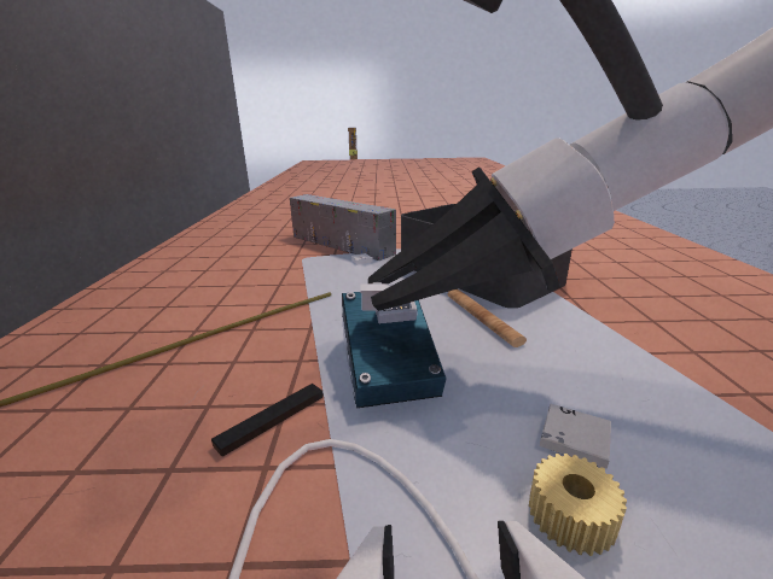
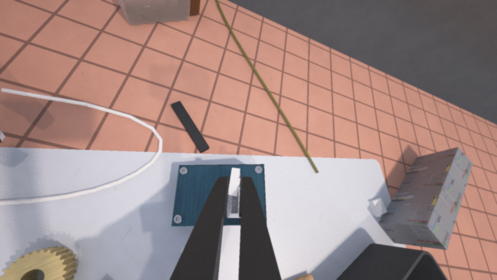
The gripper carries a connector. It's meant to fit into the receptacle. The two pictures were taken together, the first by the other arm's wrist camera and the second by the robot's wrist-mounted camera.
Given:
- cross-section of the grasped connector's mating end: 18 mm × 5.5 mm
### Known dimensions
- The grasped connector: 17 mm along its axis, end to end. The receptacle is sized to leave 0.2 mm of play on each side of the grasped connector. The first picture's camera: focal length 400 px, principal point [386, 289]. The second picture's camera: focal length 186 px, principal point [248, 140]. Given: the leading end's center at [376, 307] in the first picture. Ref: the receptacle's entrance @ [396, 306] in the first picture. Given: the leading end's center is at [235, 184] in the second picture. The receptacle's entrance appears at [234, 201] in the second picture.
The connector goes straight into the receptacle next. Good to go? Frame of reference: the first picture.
Not yet. Roll the connector 8 degrees counterclockwise, as seen from its tail end. Move the connector 12.6 mm right and 2.3 mm farther from the camera. Then guide it straight in.
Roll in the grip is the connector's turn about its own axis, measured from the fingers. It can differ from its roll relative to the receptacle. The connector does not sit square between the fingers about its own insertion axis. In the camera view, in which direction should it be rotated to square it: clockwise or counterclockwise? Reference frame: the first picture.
Counterclockwise
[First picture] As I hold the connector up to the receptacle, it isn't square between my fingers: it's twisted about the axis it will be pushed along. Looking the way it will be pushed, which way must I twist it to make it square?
Counterclockwise
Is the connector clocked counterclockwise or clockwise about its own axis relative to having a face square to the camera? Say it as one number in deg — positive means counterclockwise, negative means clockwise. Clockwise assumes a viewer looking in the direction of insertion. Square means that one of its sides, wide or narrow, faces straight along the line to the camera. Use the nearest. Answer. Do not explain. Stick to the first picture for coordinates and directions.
3
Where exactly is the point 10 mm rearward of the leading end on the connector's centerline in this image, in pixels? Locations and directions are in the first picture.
[376, 295]
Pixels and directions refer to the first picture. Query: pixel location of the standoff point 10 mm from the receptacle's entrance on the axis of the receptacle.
[397, 294]
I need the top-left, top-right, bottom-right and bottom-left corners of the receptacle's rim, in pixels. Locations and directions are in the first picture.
[381, 304], [410, 301], [412, 308], [382, 311]
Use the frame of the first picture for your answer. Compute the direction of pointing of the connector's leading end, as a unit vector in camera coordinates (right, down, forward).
[-0.05, 0.74, 0.67]
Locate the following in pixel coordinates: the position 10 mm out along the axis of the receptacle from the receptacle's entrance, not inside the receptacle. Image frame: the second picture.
[233, 200]
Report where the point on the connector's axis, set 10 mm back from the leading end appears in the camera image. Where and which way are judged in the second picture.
[234, 182]
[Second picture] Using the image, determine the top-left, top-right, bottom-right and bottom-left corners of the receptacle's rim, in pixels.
[231, 189], [238, 189], [238, 213], [230, 213]
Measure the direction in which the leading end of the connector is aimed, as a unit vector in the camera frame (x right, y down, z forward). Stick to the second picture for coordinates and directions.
[0.00, 0.37, 0.93]
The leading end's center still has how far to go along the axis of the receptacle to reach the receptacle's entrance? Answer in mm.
0.1 mm
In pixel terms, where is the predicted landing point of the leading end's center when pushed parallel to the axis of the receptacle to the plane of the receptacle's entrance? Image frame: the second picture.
[235, 184]
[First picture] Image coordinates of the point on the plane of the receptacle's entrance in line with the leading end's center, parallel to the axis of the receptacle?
[376, 307]
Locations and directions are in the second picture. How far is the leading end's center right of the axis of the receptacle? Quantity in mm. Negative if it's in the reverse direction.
0.4
